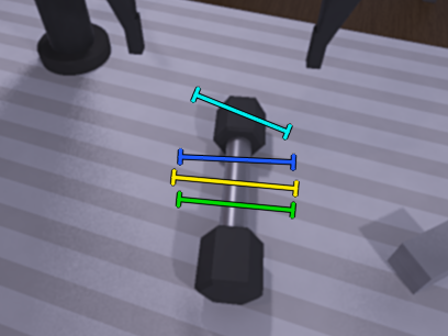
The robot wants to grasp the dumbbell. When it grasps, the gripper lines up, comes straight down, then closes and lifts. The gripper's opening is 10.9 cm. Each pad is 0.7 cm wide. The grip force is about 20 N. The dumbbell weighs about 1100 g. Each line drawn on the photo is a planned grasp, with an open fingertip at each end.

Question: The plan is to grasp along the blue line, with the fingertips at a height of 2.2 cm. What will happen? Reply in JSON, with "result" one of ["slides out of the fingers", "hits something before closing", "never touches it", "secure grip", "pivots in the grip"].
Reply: {"result": "pivots in the grip"}
